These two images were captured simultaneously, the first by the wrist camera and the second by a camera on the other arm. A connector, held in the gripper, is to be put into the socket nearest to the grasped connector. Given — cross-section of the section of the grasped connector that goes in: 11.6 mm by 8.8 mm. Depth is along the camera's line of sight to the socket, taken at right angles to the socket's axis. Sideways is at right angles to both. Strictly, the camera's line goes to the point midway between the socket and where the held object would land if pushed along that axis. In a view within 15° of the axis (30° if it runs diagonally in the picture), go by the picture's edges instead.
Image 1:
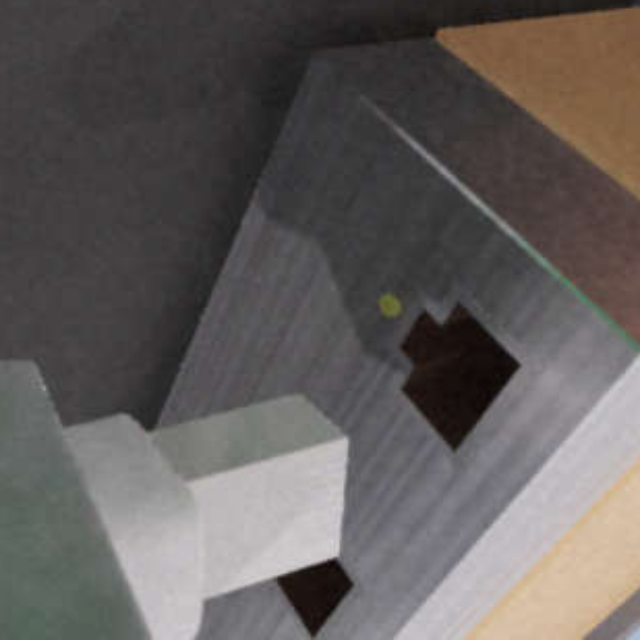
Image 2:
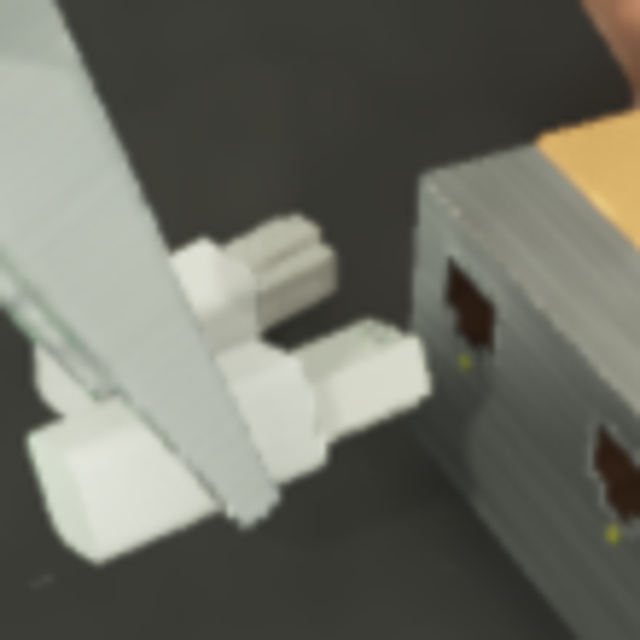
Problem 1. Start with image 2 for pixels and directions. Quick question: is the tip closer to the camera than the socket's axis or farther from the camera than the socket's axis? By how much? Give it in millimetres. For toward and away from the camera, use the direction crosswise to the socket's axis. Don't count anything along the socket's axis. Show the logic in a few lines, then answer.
Image 2: tip at (400, 354), socket at (471, 304)
Image 1: tip at (320, 472), socket at (456, 377)
Let g be the gap along the axis, d the offset away from image 2's camera, and s the offset downward in image 2
s ≈ 3.4 mm
In image 2 it looks 9.4 mm out along the axis: 0.91 g + 0.42 d = 9.4
In image 1 it looks 3.9 mm across the axis (down is positive): -0.92 d - 0.4 s = 3.9
Solving: g = 13.0 mm, d = -5.7 mm
Final answer: 5.7 mm closer
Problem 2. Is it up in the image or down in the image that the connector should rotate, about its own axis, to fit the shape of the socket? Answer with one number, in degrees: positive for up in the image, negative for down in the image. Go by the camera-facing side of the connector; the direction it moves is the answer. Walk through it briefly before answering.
Across its tip, its midline runs from (392, 319) to (408, 388)
Matched to the socket, that would run from (400, 325) to (401, 383)
So it's rolled about 22° up in the image
Final answer: -22
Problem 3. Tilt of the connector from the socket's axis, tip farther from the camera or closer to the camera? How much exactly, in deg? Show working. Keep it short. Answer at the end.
If it were straight, the connector would be seen about 67° from end-on
It's seen about 66° from end-on
Its rear end leans 67 - 66 = 1° closer to the camera, so its tip points farther from the camera
Final answer: 1° farther
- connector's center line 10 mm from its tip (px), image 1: (216, 503)
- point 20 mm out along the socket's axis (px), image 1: (272, 435)
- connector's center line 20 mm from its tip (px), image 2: (253, 417)
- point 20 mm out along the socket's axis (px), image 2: (323, 346)
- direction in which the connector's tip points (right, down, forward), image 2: [0.87, -0.40, 0.29]
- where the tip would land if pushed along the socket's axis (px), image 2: (498, 326)
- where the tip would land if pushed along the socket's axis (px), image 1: (433, 434)
